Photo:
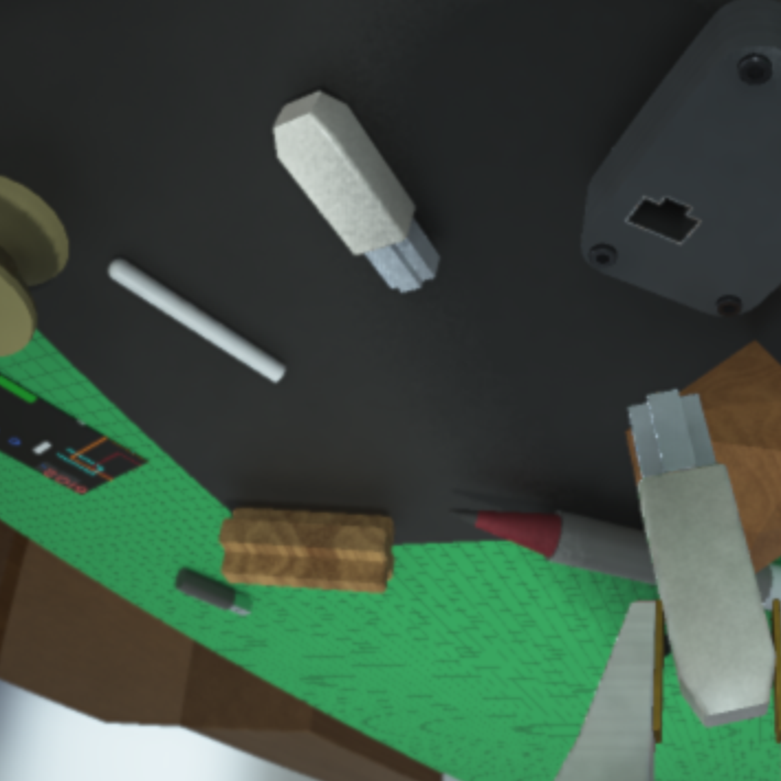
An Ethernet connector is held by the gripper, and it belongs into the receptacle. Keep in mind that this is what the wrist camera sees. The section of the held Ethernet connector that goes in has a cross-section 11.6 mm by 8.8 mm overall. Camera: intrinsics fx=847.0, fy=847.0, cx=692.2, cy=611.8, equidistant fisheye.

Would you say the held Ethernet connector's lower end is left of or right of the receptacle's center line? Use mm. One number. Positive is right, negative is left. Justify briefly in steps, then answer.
Tip at [663, 410], receptacle at [663, 220]
Gap along the axis ≈ 43.8 mm
Pushed straight in, it lands at [668, 228]
Its miss has a component of 5.9 px right
Scale that way ≈ 5.17 px/mm
Offset = 5.9 / 5.17 = 1.1 mm
Final answer: 1.1
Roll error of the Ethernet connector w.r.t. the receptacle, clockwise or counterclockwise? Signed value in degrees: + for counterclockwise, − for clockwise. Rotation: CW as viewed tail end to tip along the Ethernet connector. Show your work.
Across its tip, its midline runs from [629, 417] to [698, 403]
Matched to the receptacle, that would run from [633, 405] to [692, 415]
So it's rolled about 33° counterclockwise
Final answer: 33
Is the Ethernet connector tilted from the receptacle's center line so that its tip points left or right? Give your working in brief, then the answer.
Tip at [663, 410]
50 mm back along its center line: [732, 697]
If it were straight, that would be at [658, 705]
The difference has a component of 74.1 px right
At about 6.99 px/mm, that's 74.1 / 6.99 = 10.6 mm
Its tail end leans asin(10.6 / 50) = 12° that way, so its tip points left
Final answer: left
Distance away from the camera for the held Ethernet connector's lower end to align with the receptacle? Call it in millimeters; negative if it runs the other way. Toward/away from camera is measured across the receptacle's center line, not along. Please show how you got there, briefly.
Tip at [663, 410], receptacle at [663, 220]
Gap along the axis ≈ 43.8 mm
Pushed straight in, it lands at [668, 228]
Its miss has a component of 7.2 px away from the camera
Scale that way ≈ 3.62 px/mm
Offset = 7.2 / 3.62 = 2.0 mm
Final answer: -2.0
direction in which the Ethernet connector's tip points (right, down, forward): [-0.21, -0.92, 0.34]
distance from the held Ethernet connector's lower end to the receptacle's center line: 2.3 mm
